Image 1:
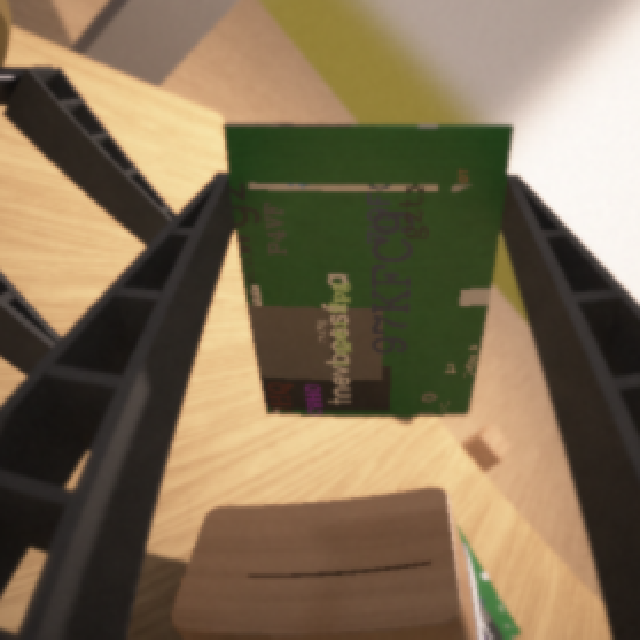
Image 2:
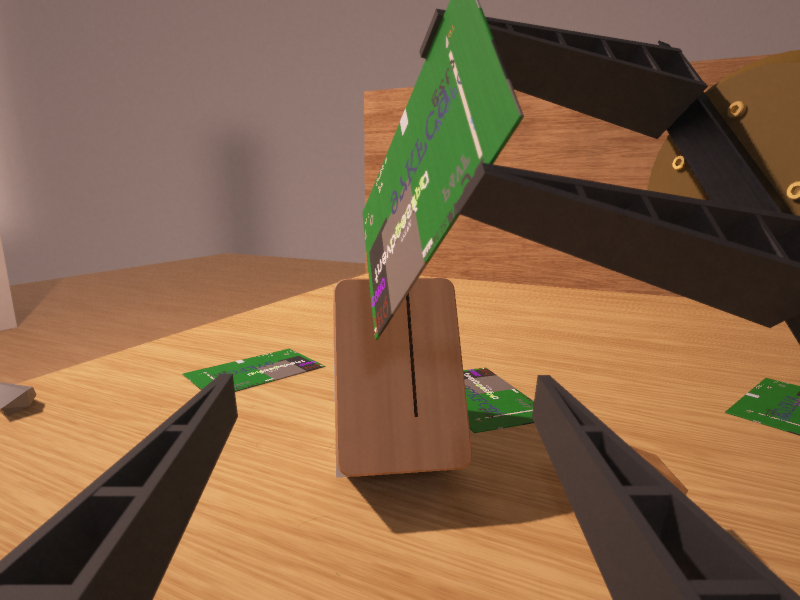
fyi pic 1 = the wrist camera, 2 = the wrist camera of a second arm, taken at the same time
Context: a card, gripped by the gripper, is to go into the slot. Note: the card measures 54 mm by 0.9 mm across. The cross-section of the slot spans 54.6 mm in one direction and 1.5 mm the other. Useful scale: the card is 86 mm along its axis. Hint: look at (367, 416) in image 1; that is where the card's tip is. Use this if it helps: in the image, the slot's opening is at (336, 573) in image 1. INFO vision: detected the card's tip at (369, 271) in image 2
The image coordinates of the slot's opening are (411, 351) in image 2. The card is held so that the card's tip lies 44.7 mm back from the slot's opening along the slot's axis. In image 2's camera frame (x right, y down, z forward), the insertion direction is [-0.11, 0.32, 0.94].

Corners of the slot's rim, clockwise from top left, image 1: (249, 574), (428, 561), (428, 565), (249, 578)
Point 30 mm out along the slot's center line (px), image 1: (305, 511)
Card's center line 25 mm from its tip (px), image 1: (367, 356)
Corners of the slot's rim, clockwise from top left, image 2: (405, 293), (409, 293), (417, 414), (414, 414)
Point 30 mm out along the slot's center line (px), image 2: (422, 333)
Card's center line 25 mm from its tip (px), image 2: (392, 224)
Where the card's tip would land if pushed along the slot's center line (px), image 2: (363, 310)
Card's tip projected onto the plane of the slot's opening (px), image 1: (401, 518)
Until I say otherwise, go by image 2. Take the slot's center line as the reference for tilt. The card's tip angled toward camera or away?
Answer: toward
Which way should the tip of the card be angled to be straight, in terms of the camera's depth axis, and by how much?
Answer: Away from the camera, 18°
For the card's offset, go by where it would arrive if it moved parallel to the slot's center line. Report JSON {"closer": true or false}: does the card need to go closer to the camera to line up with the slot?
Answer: {"closer": true}
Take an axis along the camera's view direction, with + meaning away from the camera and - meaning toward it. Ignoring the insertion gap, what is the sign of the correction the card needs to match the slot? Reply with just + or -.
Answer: -
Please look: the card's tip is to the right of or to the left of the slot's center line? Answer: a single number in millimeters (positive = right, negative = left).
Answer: -25.4
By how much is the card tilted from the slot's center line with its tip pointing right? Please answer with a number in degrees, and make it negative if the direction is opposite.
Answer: -9
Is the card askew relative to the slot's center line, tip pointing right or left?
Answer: Left
